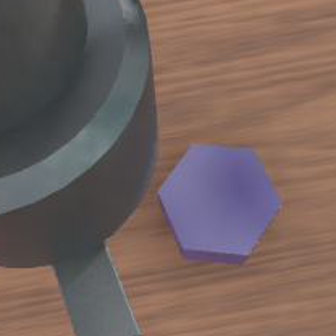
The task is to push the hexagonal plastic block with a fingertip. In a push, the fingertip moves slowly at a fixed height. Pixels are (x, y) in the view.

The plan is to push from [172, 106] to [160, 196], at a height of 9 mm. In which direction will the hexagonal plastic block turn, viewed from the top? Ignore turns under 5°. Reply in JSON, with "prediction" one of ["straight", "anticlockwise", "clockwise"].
{"prediction": "anticlockwise"}

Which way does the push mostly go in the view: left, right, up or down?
down
